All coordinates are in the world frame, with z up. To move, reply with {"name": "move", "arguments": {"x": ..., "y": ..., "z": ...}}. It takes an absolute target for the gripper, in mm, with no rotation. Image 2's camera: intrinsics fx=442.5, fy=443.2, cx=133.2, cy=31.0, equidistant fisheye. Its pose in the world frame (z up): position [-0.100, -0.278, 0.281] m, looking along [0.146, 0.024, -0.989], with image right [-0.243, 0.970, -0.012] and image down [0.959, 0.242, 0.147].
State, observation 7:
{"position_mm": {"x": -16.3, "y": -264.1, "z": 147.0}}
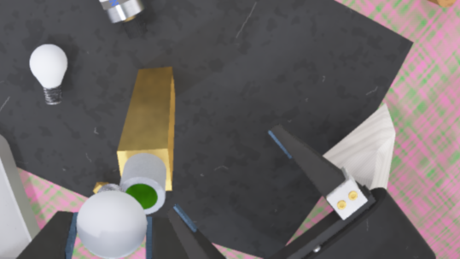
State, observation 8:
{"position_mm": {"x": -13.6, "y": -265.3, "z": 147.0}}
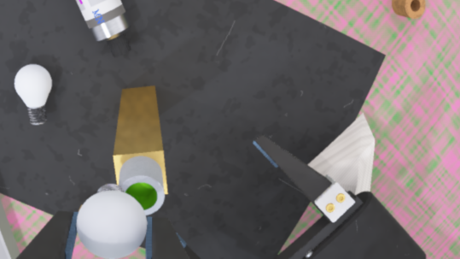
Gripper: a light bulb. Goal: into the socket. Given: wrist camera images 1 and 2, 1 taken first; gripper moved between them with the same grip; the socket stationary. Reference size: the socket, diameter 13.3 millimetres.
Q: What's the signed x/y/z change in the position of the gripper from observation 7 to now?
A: {"x": 2.7, "y": -1.2, "z": 0.0}
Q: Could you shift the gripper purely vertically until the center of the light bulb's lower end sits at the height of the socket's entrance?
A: {"name": "move", "arguments": {"x": -13.6, "y": -265.3, "z": 146.0}}
